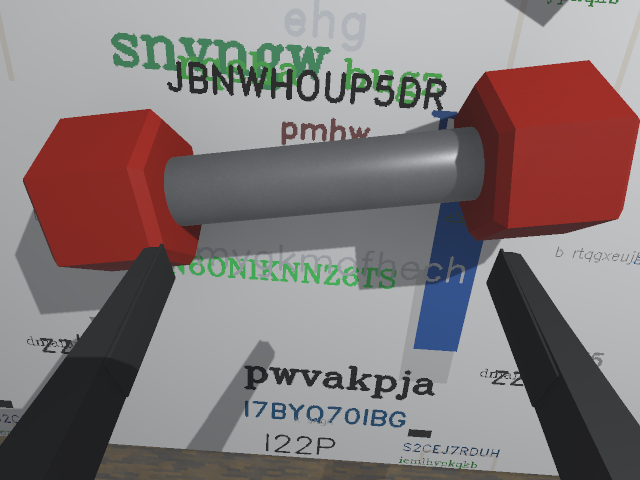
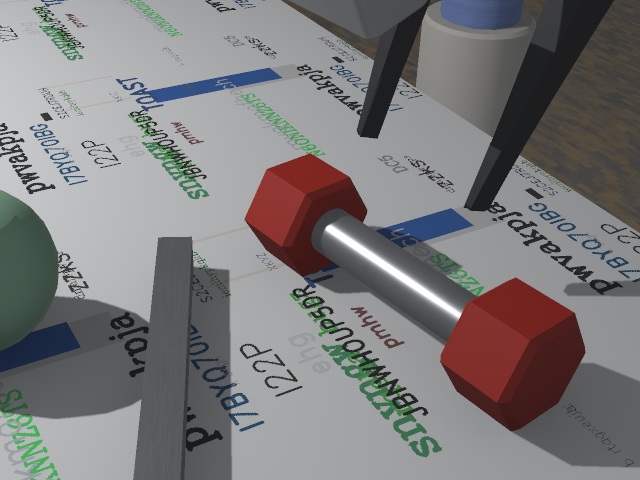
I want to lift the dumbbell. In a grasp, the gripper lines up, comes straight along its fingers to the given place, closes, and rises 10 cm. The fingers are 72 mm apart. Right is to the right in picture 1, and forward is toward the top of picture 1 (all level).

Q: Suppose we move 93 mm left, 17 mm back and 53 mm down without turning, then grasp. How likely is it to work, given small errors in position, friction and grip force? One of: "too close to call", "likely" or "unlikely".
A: unlikely

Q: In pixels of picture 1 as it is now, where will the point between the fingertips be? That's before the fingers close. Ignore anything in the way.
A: (78, 239)

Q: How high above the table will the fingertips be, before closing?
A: 24 mm

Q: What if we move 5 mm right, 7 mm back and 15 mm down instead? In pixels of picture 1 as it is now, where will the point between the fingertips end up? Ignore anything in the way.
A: (347, 263)

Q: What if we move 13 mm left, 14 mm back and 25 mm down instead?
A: (286, 270)

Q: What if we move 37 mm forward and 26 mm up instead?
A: (331, 86)

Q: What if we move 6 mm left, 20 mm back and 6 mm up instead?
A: (303, 355)

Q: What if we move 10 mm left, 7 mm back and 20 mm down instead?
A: (292, 254)

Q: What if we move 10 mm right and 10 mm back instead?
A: (371, 304)

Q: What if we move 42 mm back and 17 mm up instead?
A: (327, 466)
